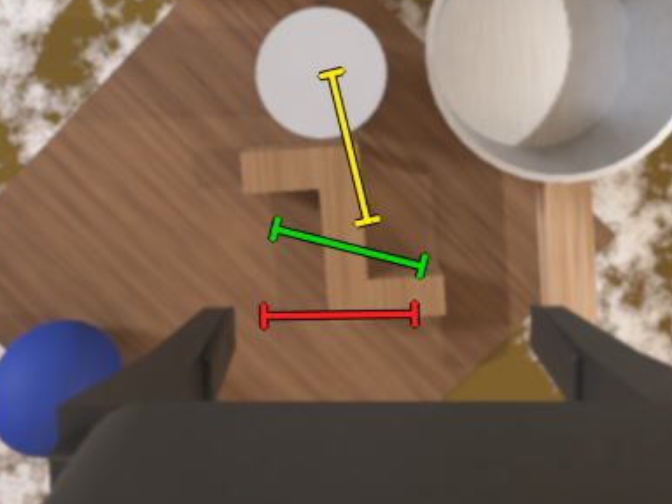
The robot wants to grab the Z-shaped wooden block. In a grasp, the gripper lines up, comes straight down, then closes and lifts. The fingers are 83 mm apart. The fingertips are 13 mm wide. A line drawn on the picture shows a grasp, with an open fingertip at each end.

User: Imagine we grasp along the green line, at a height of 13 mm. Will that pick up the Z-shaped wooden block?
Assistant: No
